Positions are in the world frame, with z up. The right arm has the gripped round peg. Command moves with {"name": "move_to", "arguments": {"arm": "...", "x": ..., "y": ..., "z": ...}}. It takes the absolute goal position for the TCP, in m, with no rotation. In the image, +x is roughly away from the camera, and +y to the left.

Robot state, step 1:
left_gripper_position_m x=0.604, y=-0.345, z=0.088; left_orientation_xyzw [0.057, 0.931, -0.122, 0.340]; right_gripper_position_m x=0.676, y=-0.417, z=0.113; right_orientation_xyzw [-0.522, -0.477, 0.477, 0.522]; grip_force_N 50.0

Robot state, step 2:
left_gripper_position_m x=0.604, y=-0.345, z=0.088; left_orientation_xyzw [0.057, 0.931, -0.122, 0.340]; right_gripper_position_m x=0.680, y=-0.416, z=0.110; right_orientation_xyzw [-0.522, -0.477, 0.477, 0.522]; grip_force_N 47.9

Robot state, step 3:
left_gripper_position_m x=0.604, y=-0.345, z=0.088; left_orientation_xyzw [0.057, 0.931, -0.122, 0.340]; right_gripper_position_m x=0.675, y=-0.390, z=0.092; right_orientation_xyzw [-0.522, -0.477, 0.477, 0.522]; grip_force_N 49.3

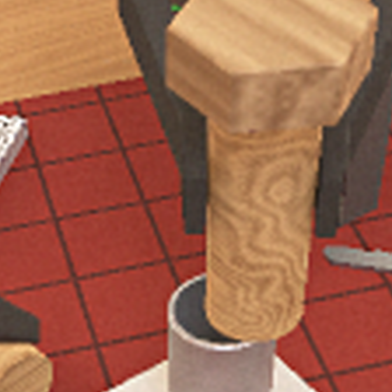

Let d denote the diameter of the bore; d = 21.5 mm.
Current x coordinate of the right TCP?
0.675

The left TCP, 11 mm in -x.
{"name": "move_to", "arguments": {"arm": "left", "x": 0.593, "y": -0.345, "z": 0.088}}

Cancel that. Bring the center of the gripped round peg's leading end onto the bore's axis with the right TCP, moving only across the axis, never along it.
{"name": "move_to", "arguments": {"arm": "right", "x": 0.675, "y": -0.383, "z": 0.092}}
